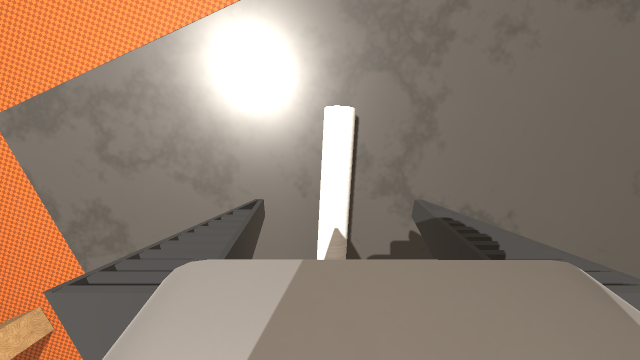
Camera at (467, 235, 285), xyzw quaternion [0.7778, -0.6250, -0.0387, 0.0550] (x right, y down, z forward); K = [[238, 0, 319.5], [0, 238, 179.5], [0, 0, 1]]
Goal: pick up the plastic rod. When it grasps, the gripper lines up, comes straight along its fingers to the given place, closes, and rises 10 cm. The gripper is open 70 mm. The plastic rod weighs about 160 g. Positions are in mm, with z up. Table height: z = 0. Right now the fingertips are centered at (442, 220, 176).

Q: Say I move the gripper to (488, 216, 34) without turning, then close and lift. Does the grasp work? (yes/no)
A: no

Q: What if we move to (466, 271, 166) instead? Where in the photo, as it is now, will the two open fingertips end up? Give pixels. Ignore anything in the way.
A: (175, 133) and (318, 134)

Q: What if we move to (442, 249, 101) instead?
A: (249, 175) and (339, 176)
